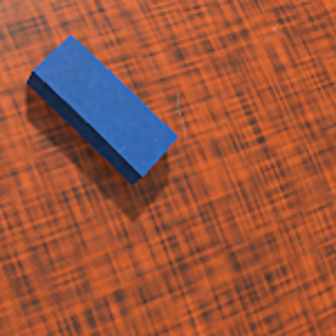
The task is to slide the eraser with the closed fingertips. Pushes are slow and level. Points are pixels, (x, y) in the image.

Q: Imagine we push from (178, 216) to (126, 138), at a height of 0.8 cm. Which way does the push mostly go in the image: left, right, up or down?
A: up

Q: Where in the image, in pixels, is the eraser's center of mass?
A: (102, 109)

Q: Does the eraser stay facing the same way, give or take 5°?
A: Yes.
